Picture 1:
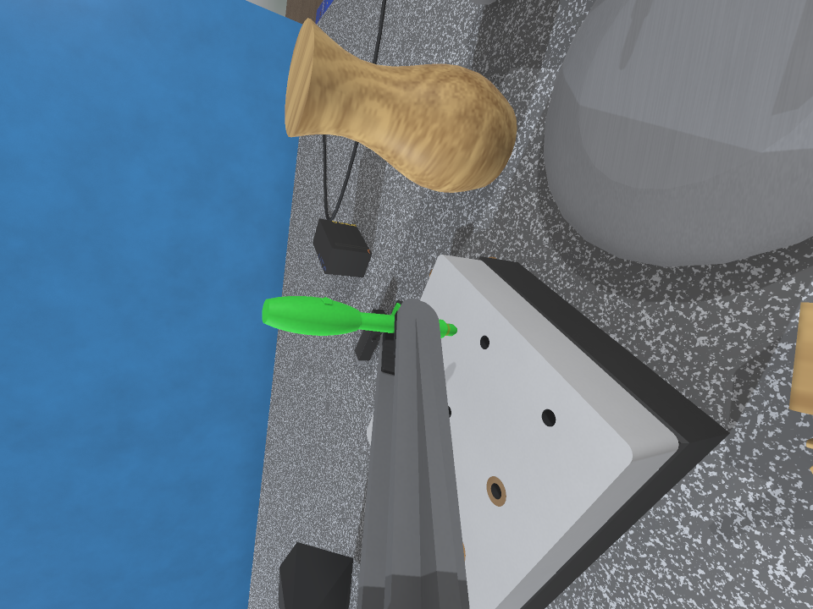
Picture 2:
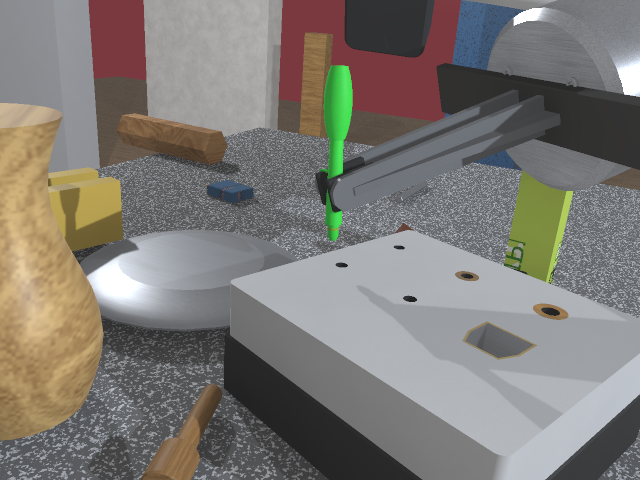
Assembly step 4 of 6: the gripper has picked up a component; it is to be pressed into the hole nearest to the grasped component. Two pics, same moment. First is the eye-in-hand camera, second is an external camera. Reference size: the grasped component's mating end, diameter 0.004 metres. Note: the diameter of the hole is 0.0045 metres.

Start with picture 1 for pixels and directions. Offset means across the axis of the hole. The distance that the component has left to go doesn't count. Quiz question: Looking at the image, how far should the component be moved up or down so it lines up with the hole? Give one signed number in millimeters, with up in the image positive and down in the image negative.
-3.7 mm
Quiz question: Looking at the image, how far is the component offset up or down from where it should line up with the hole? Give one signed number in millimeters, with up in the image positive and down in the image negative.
+3.7 mm
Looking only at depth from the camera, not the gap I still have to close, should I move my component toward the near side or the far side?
Toward the near side.
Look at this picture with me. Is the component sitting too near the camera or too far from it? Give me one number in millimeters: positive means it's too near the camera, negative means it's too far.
-2.5 mm
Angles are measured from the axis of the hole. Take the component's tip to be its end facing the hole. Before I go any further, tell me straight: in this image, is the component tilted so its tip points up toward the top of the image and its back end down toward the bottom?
No
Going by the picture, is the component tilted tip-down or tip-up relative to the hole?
tip-down
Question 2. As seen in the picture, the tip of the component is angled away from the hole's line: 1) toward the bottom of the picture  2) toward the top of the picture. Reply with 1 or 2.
1
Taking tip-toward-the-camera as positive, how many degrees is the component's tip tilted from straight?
-5 degrees
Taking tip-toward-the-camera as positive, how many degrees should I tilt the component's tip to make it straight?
5 degrees
